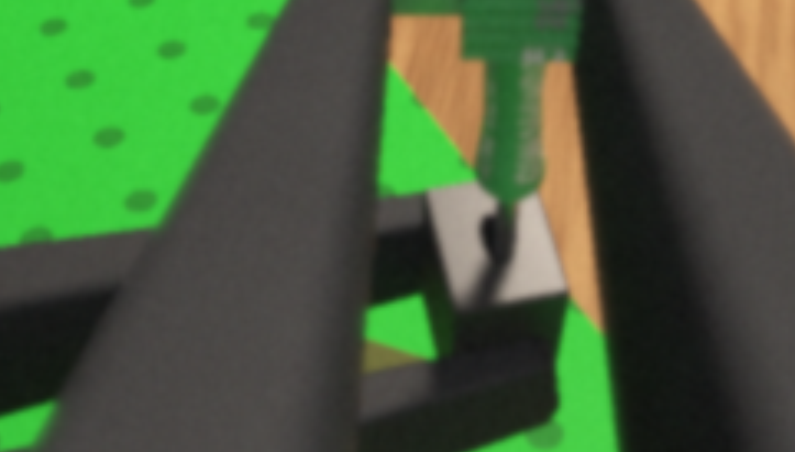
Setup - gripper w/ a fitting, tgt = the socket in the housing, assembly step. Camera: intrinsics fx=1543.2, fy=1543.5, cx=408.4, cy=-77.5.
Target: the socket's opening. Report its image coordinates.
(495, 238)
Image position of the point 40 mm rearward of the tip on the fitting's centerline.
(517, 22)
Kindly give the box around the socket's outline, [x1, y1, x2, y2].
[479, 213, 511, 263]
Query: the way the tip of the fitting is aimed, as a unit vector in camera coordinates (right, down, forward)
[0.02, 0.66, 0.75]
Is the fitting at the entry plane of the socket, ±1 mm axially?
Yes
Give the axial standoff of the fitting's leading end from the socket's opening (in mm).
0.2 mm
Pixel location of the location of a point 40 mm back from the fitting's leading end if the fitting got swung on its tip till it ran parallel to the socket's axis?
(533, 20)
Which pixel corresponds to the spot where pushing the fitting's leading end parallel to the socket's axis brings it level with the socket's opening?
(505, 245)
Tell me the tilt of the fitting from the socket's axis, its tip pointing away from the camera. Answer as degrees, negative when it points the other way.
0.7
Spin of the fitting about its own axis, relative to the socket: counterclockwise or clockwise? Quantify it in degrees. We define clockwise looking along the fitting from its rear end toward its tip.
Clockwise, 13.9°
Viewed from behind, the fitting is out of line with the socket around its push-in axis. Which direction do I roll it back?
Counterclockwise
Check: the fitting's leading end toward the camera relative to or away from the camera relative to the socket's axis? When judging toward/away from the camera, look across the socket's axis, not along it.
Toward
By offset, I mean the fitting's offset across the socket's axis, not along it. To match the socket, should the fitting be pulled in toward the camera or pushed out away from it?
Pushed out
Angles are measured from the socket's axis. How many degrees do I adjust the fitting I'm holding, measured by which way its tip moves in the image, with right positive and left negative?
-2.0°
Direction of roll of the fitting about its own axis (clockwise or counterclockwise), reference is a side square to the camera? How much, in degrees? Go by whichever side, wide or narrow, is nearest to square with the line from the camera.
Counterclockwise, 3.1°
